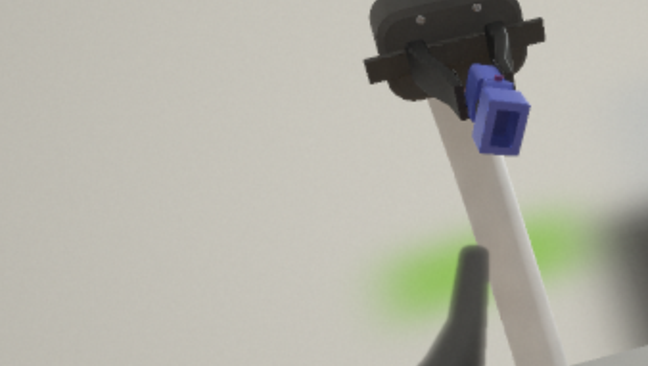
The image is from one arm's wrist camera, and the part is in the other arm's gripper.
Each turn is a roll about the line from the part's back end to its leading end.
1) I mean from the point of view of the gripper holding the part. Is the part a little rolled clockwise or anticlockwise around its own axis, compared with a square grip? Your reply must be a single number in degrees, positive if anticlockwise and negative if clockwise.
22.0
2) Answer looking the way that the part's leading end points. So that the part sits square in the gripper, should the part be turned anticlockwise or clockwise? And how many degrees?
clockwise, 22.0°
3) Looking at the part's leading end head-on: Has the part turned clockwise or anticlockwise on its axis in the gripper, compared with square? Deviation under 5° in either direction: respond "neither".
clockwise
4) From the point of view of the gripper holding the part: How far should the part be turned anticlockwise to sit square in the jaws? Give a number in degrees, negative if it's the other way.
-22.0
